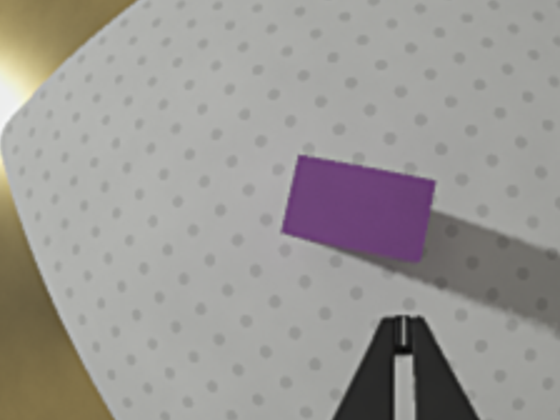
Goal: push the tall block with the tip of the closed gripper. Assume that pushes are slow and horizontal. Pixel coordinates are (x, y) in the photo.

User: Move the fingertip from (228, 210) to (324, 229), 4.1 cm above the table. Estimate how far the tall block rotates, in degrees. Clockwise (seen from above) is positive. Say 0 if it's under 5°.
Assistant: -28
